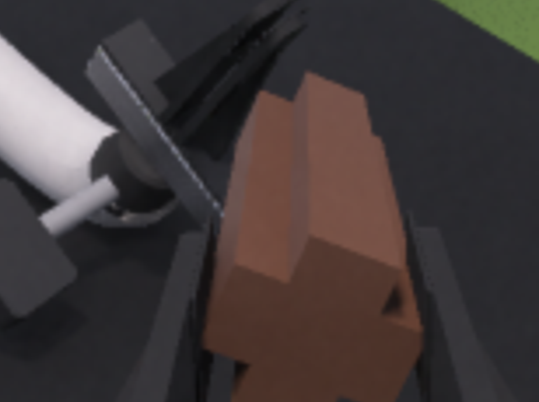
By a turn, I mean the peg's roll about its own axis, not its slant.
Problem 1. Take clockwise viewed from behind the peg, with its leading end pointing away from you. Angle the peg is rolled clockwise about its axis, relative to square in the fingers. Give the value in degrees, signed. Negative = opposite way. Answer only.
+24.2

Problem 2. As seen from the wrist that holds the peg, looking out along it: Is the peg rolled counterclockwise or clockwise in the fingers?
Clockwise
